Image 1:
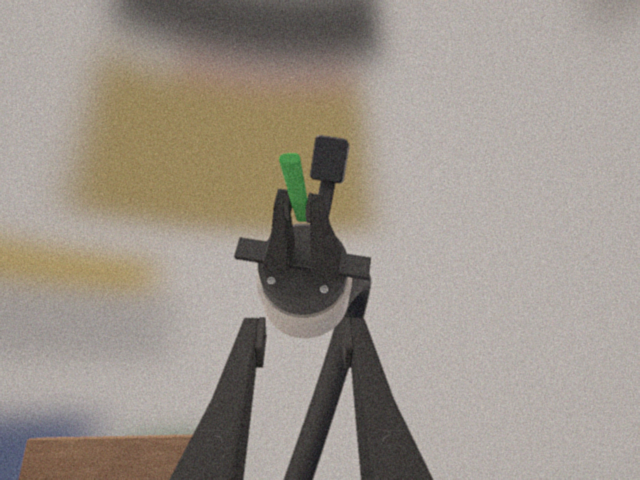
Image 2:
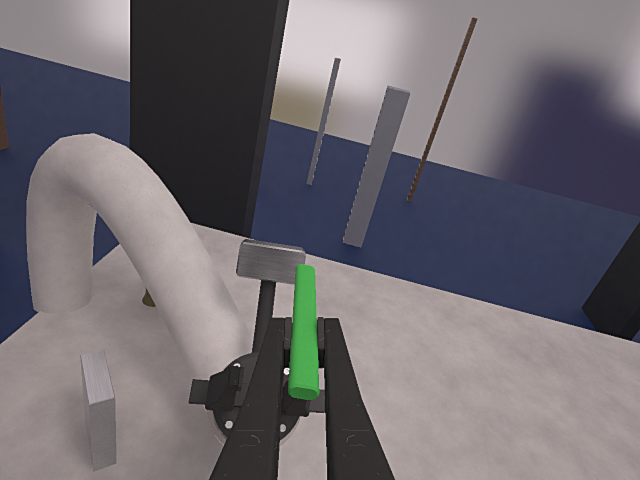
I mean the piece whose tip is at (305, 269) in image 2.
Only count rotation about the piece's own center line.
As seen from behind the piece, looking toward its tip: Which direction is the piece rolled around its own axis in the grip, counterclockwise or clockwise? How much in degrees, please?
clockwise, 11°
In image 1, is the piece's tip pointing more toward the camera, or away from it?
toward
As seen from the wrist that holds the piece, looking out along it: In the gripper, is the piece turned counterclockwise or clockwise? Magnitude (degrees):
clockwise, 11°
